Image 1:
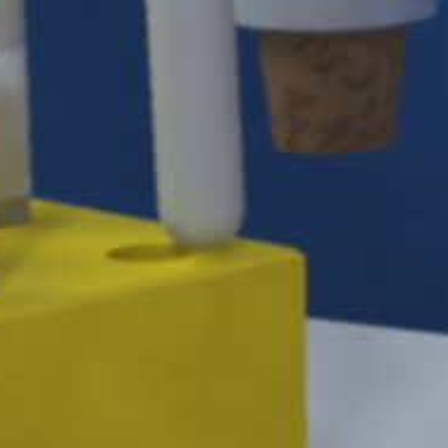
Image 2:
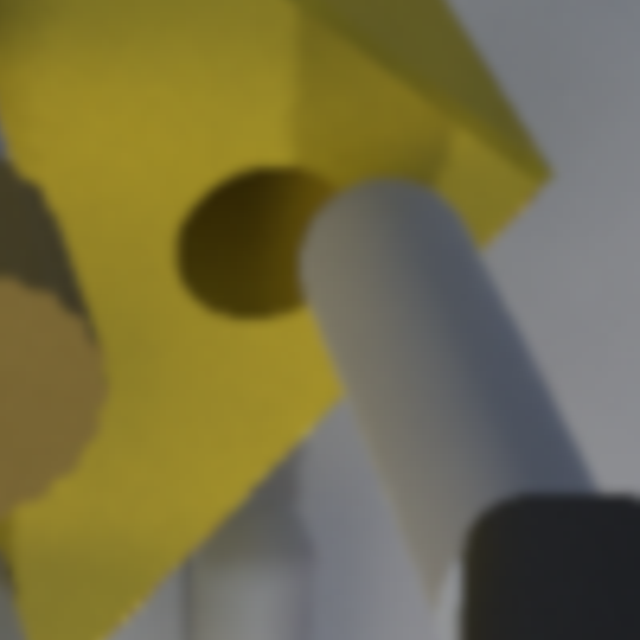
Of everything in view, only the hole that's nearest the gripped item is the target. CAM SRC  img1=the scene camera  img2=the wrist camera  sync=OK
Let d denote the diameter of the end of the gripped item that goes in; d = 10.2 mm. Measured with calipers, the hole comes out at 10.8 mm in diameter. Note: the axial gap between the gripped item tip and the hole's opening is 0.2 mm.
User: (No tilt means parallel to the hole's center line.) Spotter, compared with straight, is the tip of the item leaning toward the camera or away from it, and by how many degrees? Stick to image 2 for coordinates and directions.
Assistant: Away from the camera, 2.1°
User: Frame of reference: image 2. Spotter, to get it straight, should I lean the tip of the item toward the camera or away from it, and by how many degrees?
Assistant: Toward the camera, 2.1°
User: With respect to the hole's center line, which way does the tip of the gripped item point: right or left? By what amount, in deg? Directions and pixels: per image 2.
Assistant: 1.3° right
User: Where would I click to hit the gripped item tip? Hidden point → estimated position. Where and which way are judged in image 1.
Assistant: x=203, y=249
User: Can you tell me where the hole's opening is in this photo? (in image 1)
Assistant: x=150, y=253
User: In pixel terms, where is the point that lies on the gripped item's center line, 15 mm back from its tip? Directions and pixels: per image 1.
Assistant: x=197, y=125
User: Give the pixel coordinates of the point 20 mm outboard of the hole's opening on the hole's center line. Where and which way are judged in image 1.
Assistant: x=146, y=88
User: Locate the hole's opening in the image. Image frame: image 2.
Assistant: x=264, y=244
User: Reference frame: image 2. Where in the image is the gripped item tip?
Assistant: x=369, y=223
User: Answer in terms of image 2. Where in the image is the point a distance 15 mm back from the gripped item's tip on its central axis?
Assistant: x=430, y=359
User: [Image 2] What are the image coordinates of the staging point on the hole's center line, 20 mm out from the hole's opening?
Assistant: x=350, y=440
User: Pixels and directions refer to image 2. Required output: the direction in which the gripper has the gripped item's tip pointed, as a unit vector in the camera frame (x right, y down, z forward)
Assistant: [-0.26, -0.49, 0.83]
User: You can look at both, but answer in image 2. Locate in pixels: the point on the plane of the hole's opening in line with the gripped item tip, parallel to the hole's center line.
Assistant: x=368, y=221
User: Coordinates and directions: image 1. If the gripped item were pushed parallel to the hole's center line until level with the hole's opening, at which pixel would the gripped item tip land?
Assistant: x=203, y=251
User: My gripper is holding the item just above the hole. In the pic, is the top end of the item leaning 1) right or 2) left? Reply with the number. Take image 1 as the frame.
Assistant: 2
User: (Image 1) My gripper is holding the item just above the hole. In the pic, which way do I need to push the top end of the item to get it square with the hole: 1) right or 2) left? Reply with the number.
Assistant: 1
